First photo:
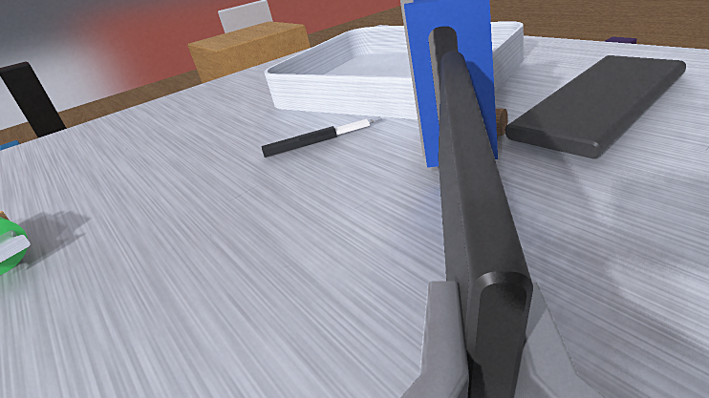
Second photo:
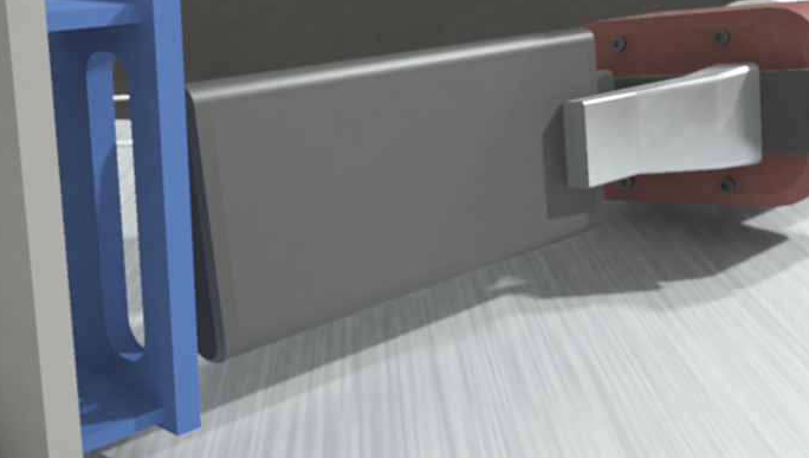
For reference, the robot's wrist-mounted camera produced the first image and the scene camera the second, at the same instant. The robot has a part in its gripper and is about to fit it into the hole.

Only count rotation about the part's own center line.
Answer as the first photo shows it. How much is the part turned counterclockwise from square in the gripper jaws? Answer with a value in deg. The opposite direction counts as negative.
0.0
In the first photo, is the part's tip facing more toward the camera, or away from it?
Away
